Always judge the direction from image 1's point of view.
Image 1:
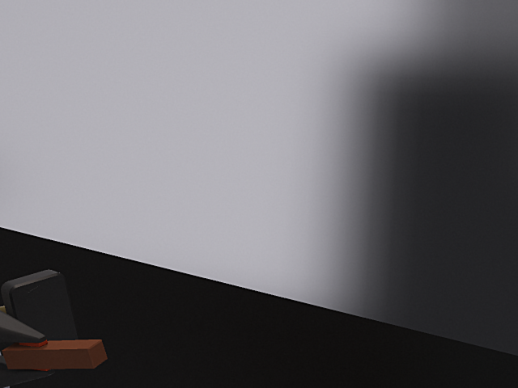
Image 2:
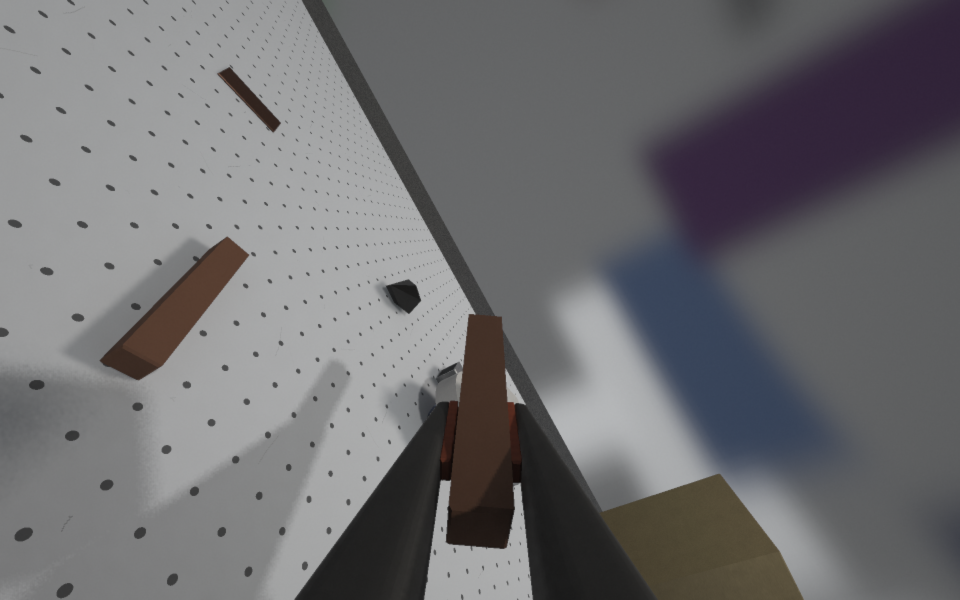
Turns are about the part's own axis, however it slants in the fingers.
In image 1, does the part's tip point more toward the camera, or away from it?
toward
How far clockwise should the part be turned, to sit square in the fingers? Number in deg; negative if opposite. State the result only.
4
